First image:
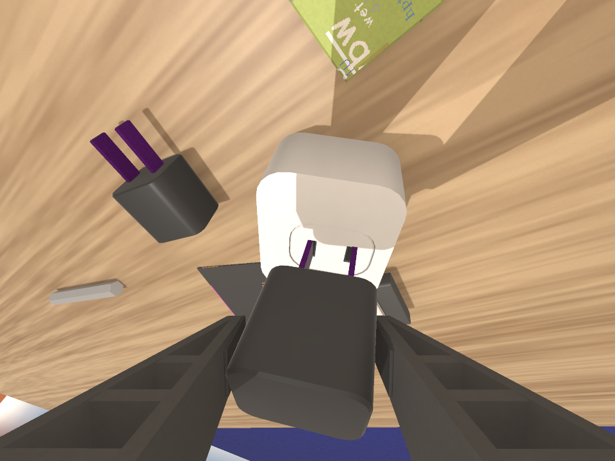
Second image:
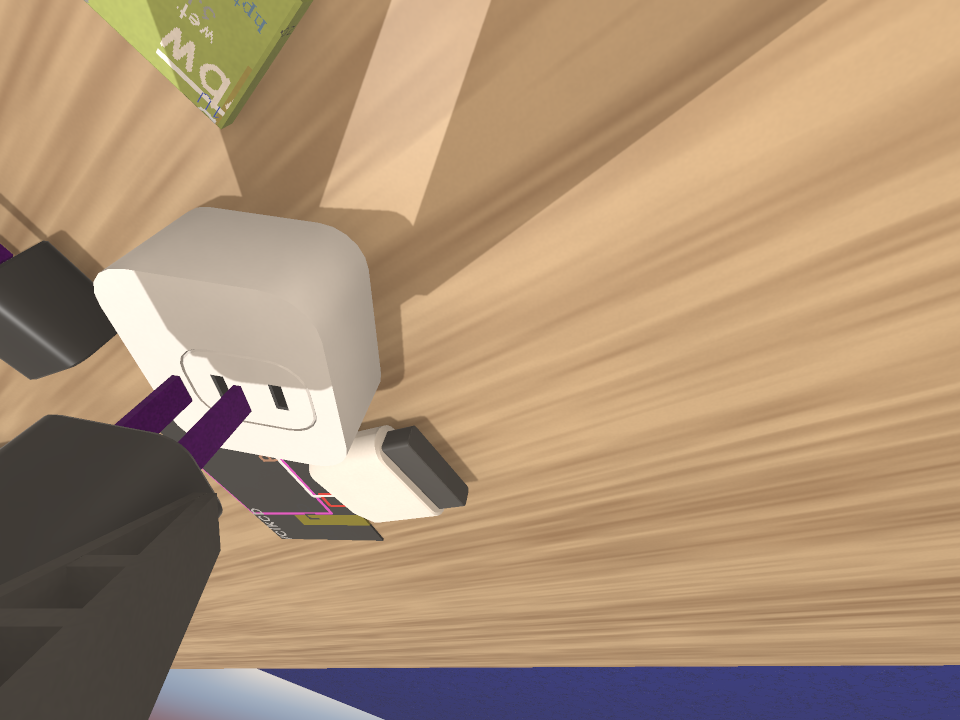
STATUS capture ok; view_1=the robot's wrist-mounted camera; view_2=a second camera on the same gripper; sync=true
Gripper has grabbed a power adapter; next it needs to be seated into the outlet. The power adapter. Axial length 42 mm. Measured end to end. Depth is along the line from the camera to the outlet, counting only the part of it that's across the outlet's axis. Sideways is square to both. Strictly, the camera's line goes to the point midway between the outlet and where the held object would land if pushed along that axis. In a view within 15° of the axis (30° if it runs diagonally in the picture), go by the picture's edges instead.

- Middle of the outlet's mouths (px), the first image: (330,251)
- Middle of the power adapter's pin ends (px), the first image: (331,250)
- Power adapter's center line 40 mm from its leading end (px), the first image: (299,394)
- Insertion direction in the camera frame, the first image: [0.16, -0.67, 0.72]
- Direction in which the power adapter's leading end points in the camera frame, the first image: [0.22, -0.61, 0.76]
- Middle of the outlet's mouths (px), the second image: (250,392)
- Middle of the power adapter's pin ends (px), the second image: (213,391)
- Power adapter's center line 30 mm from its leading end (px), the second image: (65,539)
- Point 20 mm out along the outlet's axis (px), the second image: (191,472)
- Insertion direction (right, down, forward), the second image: [0.16, -0.67, 0.72]
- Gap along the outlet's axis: 8 mm
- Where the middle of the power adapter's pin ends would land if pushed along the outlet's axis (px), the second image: (238,361)
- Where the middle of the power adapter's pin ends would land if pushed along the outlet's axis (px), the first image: (334,231)
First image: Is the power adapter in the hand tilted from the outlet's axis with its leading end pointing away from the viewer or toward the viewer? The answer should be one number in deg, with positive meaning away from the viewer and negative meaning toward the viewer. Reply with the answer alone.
4
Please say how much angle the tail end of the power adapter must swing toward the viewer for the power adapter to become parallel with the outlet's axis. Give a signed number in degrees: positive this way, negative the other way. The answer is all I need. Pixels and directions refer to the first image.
-4
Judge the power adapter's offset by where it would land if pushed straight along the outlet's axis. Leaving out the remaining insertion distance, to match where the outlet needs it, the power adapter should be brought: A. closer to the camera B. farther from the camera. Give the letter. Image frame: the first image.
B
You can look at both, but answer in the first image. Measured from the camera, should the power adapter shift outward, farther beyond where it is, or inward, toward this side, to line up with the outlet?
Outward
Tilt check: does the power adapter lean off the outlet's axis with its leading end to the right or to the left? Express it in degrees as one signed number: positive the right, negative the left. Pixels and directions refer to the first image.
3
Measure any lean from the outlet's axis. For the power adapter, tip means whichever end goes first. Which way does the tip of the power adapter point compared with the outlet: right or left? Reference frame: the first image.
Right
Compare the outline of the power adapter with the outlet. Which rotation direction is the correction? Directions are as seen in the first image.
Clockwise
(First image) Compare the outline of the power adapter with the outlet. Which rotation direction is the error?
Counterclockwise
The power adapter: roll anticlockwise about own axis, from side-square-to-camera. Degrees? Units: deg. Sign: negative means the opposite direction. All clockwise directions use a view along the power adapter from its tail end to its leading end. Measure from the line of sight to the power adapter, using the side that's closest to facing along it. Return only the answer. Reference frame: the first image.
6
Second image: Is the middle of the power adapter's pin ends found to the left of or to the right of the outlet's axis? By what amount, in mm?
Left, 6 mm
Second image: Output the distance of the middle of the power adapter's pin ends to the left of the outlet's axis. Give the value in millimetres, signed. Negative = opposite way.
6
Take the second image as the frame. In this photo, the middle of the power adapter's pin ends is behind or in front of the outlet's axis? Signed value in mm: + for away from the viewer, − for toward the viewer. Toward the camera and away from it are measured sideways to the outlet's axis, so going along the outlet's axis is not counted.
-7
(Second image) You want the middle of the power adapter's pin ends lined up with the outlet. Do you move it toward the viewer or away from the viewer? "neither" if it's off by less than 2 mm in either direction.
Away
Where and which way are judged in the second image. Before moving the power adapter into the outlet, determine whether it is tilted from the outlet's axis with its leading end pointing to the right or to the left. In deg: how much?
Right, 5°
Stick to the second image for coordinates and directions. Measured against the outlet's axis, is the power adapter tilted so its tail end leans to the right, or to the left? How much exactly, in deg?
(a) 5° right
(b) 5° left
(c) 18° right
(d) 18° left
b
